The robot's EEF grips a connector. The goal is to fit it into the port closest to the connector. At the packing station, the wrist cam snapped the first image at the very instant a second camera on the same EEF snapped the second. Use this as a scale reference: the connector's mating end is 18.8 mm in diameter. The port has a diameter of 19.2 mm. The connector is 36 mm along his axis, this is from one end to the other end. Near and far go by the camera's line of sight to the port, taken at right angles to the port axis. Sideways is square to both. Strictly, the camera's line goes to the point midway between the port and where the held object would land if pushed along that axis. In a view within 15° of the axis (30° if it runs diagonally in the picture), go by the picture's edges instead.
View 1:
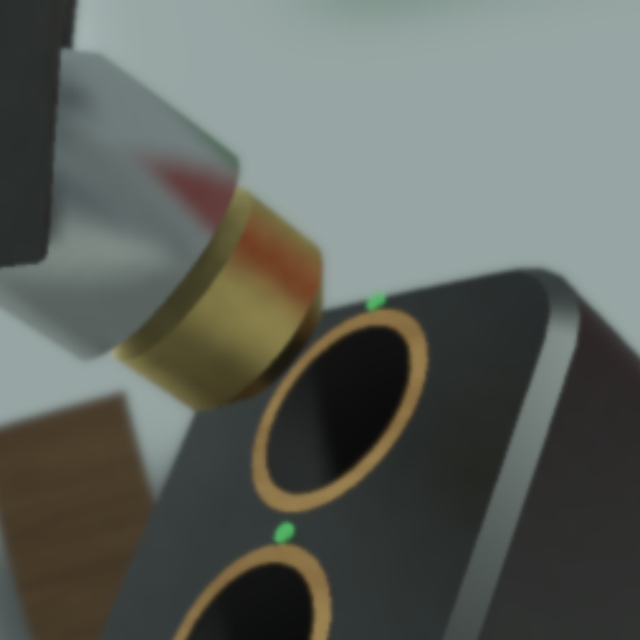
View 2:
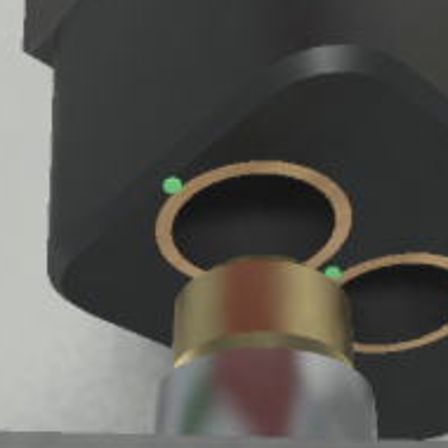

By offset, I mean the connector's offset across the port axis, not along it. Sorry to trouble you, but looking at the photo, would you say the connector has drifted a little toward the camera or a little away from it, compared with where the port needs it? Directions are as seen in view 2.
toward
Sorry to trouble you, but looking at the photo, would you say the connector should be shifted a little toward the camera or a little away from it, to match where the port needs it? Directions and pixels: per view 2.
away
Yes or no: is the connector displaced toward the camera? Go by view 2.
Yes
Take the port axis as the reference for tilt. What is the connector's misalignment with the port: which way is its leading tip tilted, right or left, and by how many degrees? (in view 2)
Right, 5.0 degrees
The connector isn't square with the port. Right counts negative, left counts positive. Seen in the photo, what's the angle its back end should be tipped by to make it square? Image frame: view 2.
-5.0°
